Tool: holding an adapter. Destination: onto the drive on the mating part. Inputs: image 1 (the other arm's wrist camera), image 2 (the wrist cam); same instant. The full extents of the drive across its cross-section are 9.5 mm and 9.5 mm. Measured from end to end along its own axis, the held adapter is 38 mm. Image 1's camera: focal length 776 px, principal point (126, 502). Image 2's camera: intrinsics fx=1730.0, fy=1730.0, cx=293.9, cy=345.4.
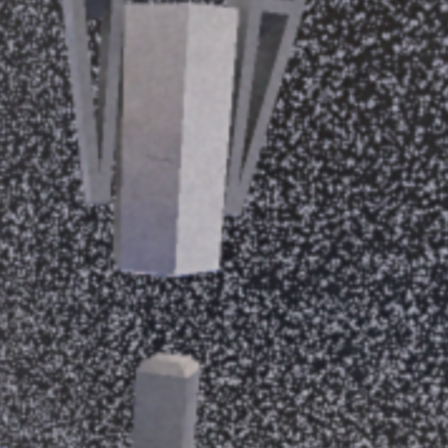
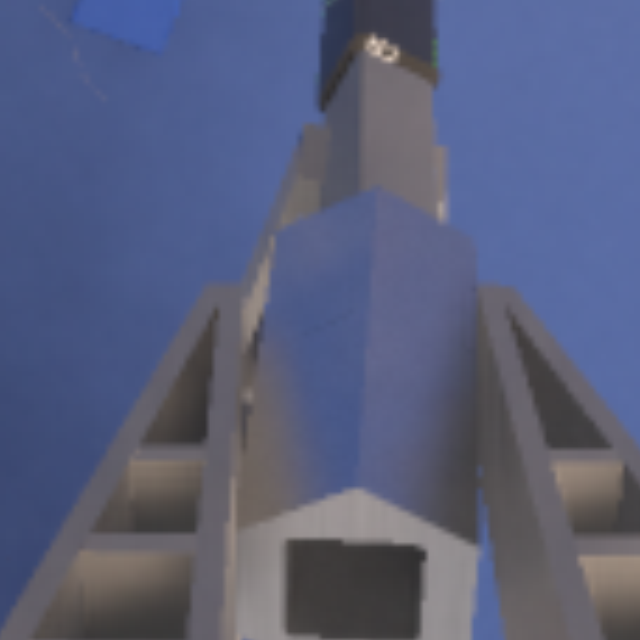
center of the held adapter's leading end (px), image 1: (164, 265)
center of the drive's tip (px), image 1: (169, 357)
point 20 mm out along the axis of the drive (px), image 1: (177, 238)
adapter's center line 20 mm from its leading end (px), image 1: (170, 141)
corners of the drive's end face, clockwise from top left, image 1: (141, 359), (154, 351), (196, 356), (185, 365)
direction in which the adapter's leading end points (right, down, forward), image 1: [-0.02, 0.88, 0.47]
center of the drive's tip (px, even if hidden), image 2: (377, 265)
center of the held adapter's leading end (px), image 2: (374, 279)
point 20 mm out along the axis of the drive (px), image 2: (377, 382)
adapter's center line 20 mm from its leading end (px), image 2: (364, 425)
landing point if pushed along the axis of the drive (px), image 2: (374, 199)
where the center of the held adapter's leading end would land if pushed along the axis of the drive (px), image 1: (159, 348)
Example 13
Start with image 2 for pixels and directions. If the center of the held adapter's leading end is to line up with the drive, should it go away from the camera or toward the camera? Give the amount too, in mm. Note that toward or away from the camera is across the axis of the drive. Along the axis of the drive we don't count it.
7.3 mm away
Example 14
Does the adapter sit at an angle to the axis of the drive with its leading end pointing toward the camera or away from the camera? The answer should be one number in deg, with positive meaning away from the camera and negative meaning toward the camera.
-4
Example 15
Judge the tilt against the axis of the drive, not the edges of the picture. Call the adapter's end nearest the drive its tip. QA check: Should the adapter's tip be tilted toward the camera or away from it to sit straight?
The tip should be tilted 4° away from the camera.
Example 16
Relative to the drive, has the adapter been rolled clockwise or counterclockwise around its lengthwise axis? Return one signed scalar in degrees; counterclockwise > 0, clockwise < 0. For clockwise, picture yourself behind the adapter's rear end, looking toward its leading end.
+27
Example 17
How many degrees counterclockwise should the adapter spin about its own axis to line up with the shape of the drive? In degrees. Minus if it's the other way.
-27
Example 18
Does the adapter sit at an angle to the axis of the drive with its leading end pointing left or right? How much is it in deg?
2° right
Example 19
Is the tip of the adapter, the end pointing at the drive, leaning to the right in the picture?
Yes
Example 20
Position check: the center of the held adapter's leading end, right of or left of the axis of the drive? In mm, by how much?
0.3 mm left
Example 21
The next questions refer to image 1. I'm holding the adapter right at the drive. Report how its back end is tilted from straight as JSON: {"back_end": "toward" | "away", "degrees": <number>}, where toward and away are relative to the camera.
{"back_end": "toward", "degrees": 4}
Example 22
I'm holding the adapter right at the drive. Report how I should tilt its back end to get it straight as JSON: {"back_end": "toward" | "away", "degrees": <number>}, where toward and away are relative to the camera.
{"back_end": "away", "degrees": 4}
